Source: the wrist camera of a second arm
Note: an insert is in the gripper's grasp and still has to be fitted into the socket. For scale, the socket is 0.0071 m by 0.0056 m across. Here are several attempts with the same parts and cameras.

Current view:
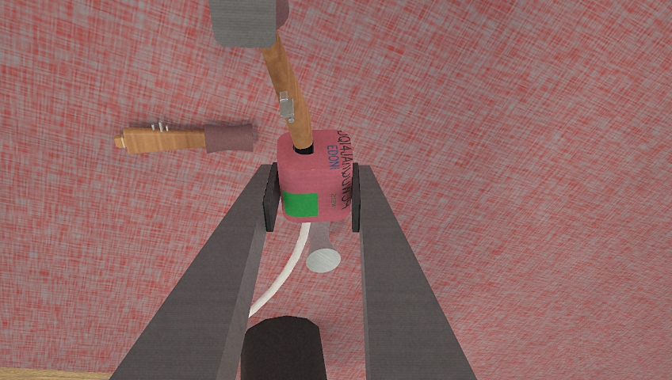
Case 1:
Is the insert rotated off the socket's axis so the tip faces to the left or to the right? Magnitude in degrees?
Right, 12°
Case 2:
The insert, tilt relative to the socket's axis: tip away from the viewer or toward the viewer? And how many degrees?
Away, 14°
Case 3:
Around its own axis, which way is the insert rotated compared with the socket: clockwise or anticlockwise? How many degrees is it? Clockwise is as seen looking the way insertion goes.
0°
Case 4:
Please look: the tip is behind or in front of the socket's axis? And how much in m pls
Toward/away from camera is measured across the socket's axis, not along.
Behind, 0.0013 m
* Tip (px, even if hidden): [306, 140]
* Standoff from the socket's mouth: 0.0015 m

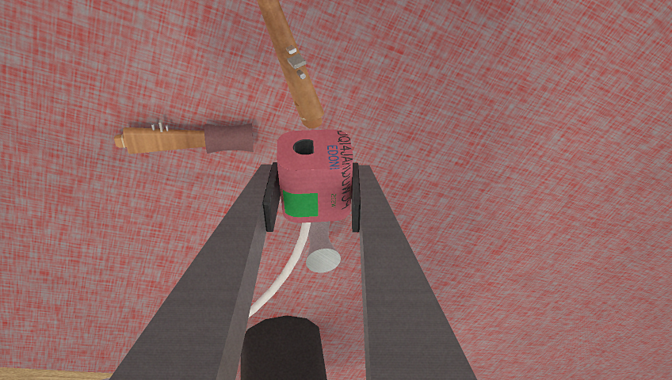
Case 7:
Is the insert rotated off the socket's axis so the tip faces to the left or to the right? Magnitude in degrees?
Right, 17°
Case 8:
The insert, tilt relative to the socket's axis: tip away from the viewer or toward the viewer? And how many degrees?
Toward, 2°
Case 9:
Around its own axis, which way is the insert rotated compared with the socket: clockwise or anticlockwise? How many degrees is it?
Anticlockwise, 18°
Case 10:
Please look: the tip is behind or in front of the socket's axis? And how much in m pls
Behind, 0.0018 m
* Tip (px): [314, 123]
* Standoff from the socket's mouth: 0.0072 m

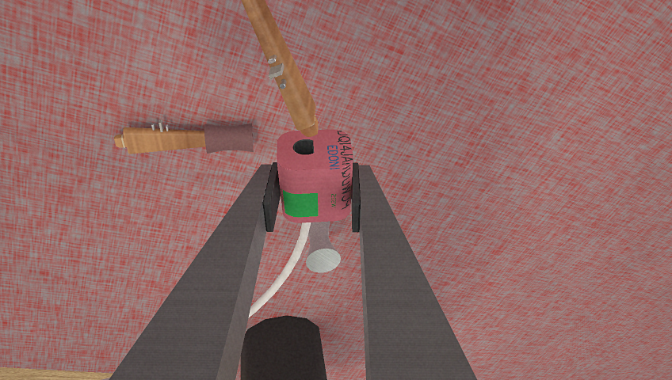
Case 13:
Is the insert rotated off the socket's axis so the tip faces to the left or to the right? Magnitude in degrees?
Right, 20°
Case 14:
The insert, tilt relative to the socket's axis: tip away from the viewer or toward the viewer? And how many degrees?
Toward, 8°
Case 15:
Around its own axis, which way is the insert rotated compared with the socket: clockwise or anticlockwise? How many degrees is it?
Clockwise, 4°
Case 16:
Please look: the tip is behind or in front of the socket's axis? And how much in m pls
Behind, 0.0001 m
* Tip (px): [313, 131]
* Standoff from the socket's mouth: 0.0054 m

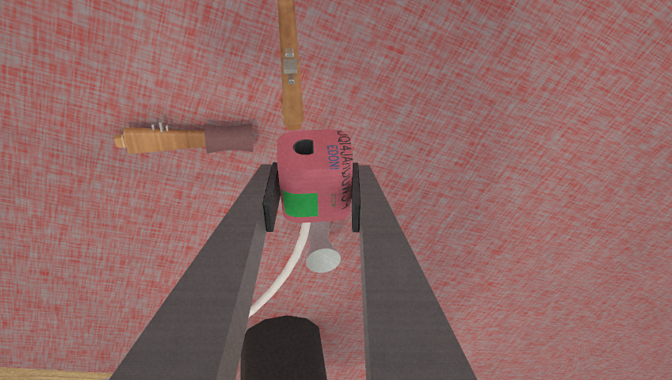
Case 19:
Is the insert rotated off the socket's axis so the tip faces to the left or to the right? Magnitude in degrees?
0°
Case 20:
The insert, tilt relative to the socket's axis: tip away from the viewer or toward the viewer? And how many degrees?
Away, 1°
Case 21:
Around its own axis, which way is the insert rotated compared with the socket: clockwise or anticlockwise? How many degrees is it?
Anticlockwise, 1°
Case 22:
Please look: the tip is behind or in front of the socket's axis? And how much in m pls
0.0000 m
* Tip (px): [294, 124]
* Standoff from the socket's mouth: 0.0082 m

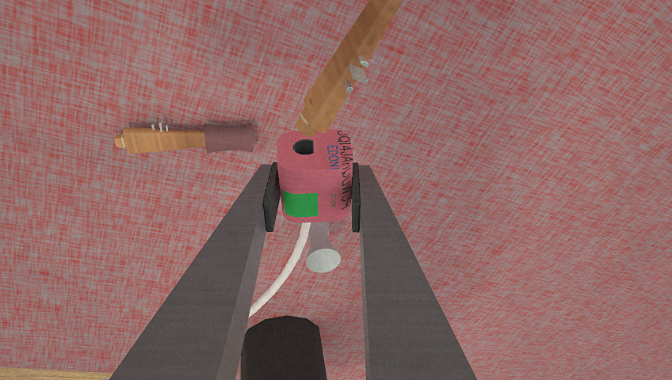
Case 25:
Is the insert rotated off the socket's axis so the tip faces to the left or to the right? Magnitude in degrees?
Left, 30°
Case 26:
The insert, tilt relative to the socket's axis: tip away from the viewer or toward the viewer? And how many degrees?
Toward, 2°
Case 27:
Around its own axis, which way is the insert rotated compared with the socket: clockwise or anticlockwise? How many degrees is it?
Anticlockwise, 4°
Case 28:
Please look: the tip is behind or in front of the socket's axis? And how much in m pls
In front, 0.0096 m
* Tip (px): [305, 130]
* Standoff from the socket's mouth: 0.0130 m

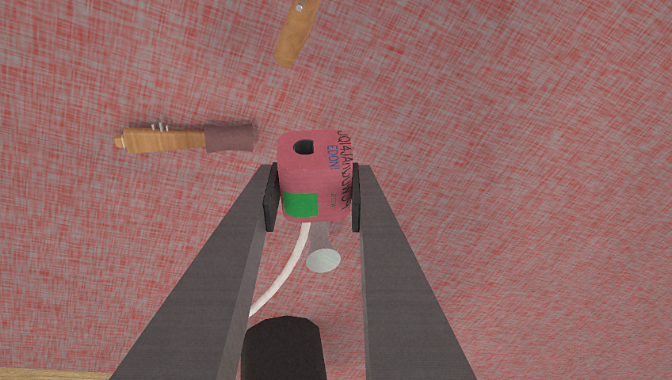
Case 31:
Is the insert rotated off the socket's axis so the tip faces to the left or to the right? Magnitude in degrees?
Left, 20°
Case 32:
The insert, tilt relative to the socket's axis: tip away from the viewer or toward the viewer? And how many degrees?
Away, 9°
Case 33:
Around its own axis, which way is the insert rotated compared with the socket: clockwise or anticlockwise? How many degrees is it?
Clockwise, 17°
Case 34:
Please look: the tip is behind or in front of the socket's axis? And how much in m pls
In front, 0.0008 m
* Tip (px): [285, 62]
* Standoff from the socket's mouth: 0.0281 m

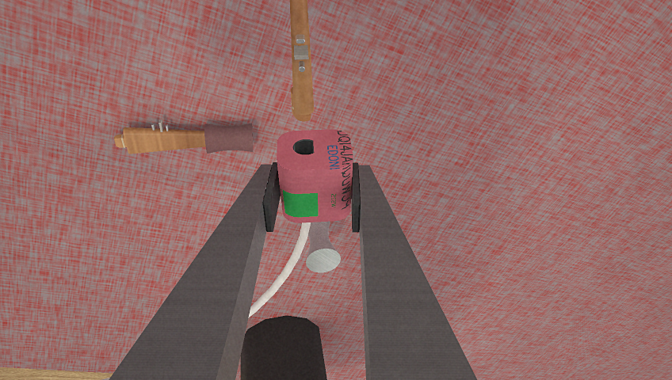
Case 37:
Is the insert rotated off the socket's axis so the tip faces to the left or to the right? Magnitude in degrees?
0°
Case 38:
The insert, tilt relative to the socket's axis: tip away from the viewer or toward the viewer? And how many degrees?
0°
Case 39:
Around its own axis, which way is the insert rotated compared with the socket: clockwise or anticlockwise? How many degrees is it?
0°
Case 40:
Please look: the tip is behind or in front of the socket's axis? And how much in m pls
0.0000 m
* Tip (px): [304, 116]
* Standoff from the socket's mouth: 0.0110 m
